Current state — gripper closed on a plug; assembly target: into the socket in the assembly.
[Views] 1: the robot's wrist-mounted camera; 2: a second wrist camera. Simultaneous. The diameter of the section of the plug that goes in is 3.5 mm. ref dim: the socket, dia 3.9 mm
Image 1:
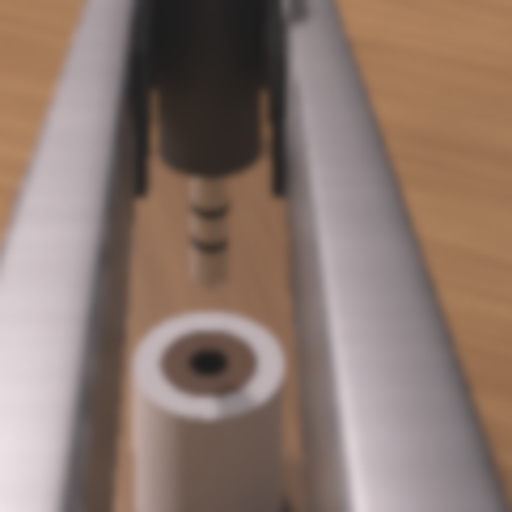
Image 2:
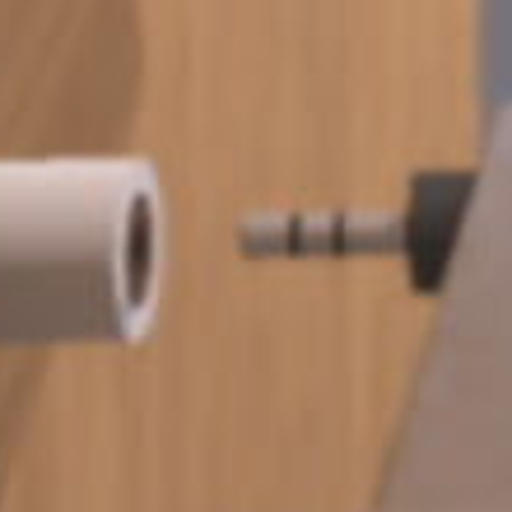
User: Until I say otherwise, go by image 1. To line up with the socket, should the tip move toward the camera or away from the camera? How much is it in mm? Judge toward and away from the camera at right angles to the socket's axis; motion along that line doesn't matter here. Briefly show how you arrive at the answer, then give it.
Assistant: Image 1: tip at (210, 280), socket at (208, 362)
Image 2: tip at (239, 237), socket at (139, 249)
Let g be the gap along the axis, d the offset away from image 1's camera, and s the offset to the right in image 1
s ≈ 0.1 mm
In image 1 it looks 7.0 mm out along the axis: 0.77 g + 0.64 d = 7.0
In image 2 it looks 7.8 mm out along the axis: 0.97 g + 0.22 d + 0.12 s = 7.8
Solving: g = 7.6 mm, d = 1.8 mm
Final answer: Toward, 1.8 mm

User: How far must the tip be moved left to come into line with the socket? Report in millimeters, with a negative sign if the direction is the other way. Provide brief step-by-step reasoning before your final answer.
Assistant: Tip at (210, 280), socket at (208, 362)
Gap along the axis ≈ 7.6 mm
Pushed straight in, it lands at (210, 350)
Its miss has a component of 1.3 px right
Scale that way ≈ 10.69 px/mm
Offset = 1.3 / 10.69 = 0.1 mm
Final answer: 0.1
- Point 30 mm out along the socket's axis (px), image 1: (209, 74)
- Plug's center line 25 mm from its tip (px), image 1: (210, 38)
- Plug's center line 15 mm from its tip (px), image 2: (426, 232)
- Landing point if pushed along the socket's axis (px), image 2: (144, 240)
